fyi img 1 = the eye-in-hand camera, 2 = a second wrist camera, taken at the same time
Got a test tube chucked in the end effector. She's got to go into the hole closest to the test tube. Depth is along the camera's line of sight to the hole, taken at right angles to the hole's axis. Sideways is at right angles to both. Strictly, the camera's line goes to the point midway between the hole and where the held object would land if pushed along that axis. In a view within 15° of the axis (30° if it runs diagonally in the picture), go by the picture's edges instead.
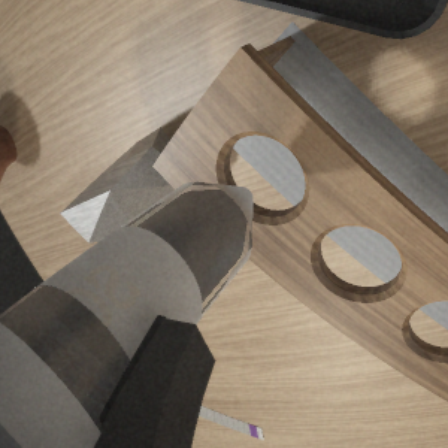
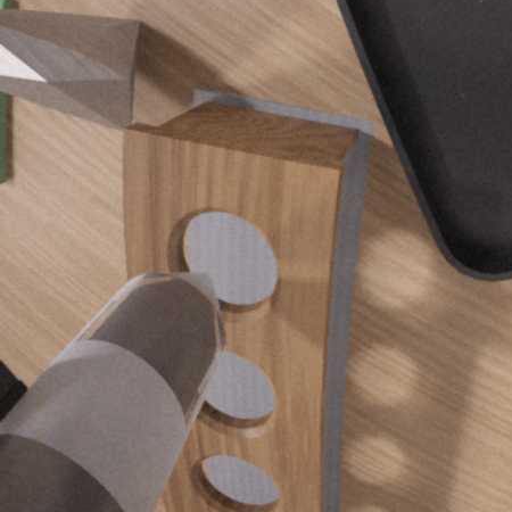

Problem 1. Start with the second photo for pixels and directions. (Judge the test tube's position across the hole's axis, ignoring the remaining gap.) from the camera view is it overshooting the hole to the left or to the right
to the left

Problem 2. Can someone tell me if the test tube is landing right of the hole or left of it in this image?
It's landing left of it.

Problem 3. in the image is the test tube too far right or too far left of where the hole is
too far left

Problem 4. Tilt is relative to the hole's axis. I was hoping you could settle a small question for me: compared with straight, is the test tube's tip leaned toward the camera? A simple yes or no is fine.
No
